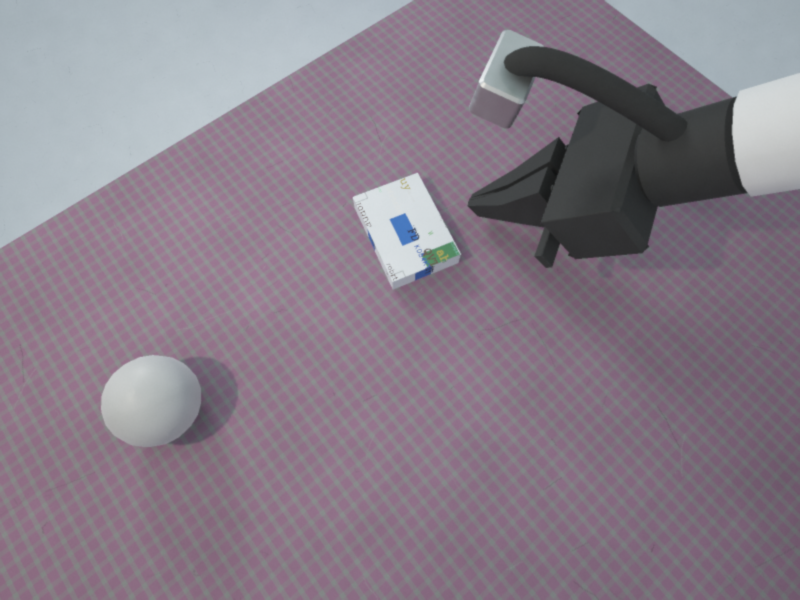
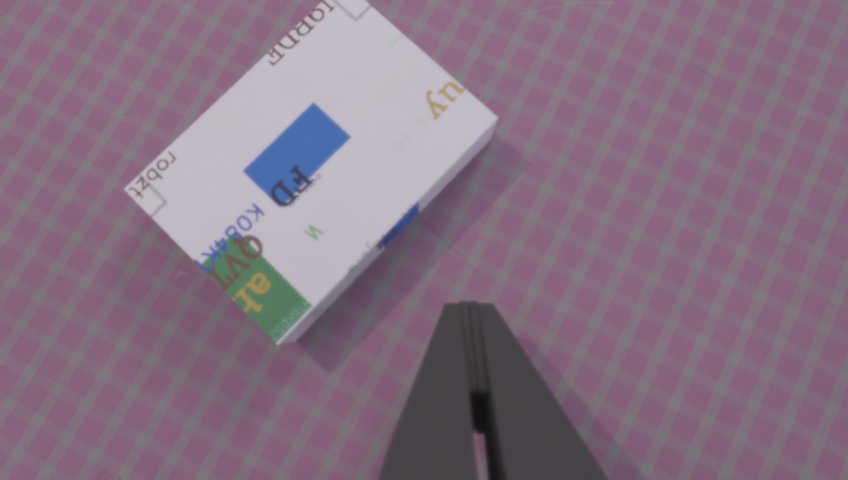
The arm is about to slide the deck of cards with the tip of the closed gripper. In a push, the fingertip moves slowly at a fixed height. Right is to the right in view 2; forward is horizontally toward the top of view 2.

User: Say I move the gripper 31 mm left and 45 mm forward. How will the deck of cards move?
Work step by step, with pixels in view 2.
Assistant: The push goes from (467, 321) to (349, 152).
In view 2, it goes mostly up.
The center of mass is at (319, 162). Projected to the push's height, it's at (316, 158).
The push's line passes right of the center of mass.
Pushing up, right of the center of mass, turns it counterclockwise.
Answer: It slides, and turns counterclockwise by about 10° (seen from above).
